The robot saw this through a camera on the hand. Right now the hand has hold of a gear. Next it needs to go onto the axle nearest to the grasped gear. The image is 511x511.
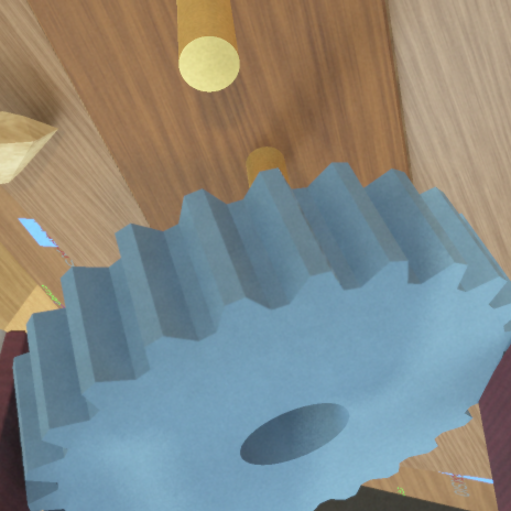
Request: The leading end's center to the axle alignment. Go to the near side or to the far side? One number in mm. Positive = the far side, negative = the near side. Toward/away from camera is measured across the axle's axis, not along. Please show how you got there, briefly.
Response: Leading end at [259, 343], axle at [209, 64]
Gap along the axis ≈ 70.8 mm
Pushed straight on, it lands at [223, 51]
Its miss has a component of 12.2 px to the near side
Scale that way ≈ 4.79 px/mm
Offset = 12.2 / 4.79 = 2.5 mm
=> 2.5
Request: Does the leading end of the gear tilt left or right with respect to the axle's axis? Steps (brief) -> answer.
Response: Leading end at [259, 343]
10 mm back along its center line: [288, 417]
If it were straight, that would be at [268, 417]
The difference has a component of 19.8 px right
At about 9.23 px/mm, that's 19.8 / 9.23 = 2.1 mm
Its rear end leans asin(2.1 / 10) = 12° that way, so its leading end points left
=> Left
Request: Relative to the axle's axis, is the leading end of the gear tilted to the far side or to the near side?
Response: Near side
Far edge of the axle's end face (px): [212, 91]
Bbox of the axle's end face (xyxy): [178, 36, 239, 91]
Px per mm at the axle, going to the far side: 4.7
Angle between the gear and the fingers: 20 degrees
